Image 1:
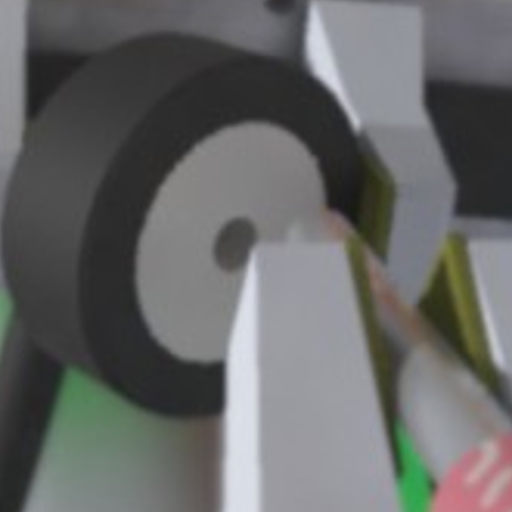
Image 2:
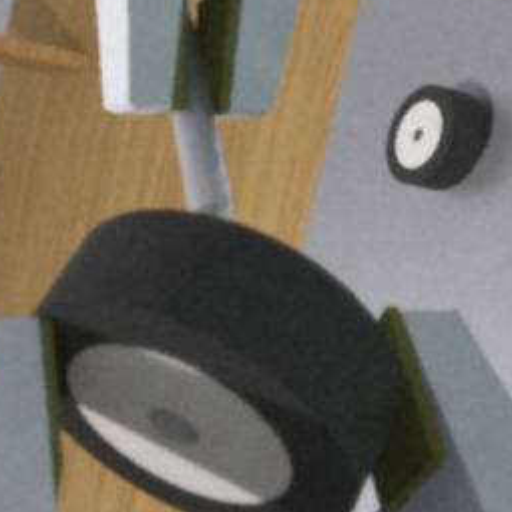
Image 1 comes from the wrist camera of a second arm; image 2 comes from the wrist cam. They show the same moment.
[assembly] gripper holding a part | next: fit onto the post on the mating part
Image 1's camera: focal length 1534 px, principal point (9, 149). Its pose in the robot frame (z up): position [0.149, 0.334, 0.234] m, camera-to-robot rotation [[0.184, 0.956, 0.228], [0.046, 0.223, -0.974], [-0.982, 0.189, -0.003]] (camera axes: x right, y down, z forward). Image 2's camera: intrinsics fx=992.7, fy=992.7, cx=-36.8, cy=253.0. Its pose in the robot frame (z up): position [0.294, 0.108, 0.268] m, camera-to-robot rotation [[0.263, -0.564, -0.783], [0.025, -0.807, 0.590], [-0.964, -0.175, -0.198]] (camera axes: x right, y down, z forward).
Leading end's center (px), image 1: (235, 244)
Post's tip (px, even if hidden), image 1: (316, 237)
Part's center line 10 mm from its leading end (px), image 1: (177, 218)
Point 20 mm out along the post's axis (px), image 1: (277, 183)
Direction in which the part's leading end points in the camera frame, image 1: [0.55, 0.25, -0.80]
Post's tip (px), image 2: (213, 223)
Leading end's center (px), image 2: (227, 330)
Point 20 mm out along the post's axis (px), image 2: (236, 345)
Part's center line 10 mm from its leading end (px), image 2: (193, 392)
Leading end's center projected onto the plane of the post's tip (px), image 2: (201, 189)
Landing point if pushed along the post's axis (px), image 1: (272, 312)

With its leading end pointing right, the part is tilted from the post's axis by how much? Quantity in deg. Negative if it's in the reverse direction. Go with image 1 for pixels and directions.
33

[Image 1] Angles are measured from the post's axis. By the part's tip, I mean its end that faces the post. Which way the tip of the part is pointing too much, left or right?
It points too much to the right.

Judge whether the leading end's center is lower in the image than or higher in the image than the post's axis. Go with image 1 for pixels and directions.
Lower

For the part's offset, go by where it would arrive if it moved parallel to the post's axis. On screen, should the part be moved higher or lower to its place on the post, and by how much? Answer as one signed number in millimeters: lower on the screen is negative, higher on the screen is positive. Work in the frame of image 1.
+7 mm

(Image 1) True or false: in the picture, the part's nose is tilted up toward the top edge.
False

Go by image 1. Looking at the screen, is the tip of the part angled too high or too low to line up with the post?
Too low
